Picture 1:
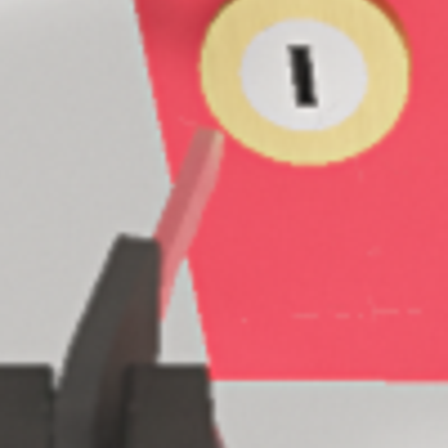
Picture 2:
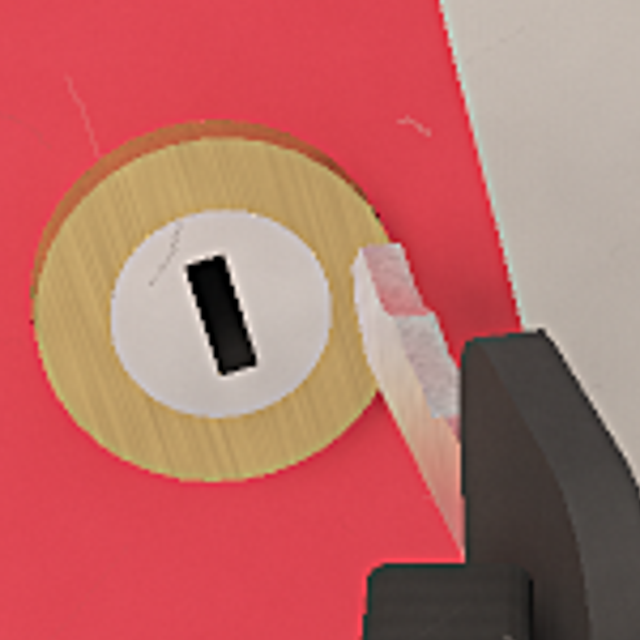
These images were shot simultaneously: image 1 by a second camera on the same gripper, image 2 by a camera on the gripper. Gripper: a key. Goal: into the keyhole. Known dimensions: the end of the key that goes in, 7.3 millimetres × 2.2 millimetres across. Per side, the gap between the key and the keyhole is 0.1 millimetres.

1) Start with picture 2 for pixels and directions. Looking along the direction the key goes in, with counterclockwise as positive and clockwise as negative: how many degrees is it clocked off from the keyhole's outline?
-11.6°

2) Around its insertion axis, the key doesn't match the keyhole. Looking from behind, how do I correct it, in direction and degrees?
Counter-clockwise by 11.6°

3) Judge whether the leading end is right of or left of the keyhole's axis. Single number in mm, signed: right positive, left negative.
9

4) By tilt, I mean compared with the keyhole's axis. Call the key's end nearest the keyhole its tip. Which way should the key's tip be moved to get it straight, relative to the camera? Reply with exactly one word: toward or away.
away

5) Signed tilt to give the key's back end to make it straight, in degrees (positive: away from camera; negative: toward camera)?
-1.7°

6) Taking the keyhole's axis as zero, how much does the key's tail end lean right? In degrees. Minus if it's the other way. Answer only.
1.5

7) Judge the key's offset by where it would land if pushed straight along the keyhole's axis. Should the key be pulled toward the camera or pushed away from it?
pushed
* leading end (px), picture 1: x=212, y=141
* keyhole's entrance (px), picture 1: x=302, y=76
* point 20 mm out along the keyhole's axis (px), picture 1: x=272, y=189
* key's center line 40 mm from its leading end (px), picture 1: x=113, y=393
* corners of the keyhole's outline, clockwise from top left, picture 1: x=287, y=45, x=310, y=44, x=318, y=106, x=295, y=107
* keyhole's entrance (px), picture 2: x=221, y=315
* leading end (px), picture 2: x=372, y=280
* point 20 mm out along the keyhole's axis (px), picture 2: x=270, y=461
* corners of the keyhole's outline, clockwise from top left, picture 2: x=183, y=265, x=223, y=253, x=258, y=364, x=219, y=376
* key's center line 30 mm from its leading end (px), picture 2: x=499, y=525
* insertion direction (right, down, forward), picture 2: [-0.24, -0.53, 0.81]
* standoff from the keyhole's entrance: 7 mm
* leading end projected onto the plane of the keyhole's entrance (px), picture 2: x=350, y=232
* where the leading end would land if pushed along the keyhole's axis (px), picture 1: x=225, y=102
